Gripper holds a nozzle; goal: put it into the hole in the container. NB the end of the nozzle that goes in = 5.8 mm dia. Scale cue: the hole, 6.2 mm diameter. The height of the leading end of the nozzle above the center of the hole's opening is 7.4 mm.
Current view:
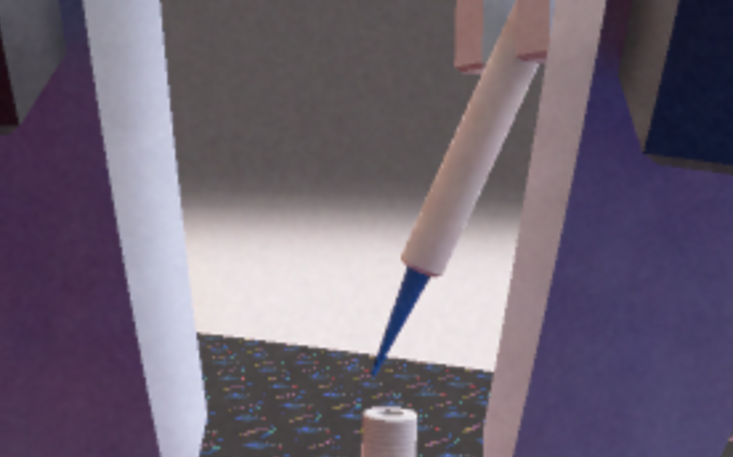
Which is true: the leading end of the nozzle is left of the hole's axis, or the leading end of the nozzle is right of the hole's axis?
Left

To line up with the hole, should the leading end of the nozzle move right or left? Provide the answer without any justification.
Right

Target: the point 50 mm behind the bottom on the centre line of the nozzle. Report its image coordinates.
[467, 164]

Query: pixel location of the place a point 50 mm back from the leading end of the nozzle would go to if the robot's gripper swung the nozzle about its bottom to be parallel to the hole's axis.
[380, 145]

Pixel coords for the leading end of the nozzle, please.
[372, 375]

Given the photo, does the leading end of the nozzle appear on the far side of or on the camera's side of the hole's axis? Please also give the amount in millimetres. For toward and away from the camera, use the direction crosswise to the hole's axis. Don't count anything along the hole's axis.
Hard to tell from this view: somewhere between 3 mm to the camera's side and 9 mm to the far side. I'd look again from closer, or from another side.

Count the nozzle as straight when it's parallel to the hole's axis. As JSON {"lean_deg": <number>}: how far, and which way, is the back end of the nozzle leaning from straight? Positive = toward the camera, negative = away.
{"lean_deg": 4}

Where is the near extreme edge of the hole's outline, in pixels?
[390, 416]

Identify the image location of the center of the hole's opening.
[390, 412]

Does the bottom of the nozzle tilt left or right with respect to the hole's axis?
Left

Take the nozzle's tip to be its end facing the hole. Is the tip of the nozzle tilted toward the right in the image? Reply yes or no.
no

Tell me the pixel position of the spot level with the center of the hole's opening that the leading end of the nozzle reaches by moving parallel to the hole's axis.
[371, 408]

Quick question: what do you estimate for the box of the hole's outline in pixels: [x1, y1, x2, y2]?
[376, 409, 404, 416]
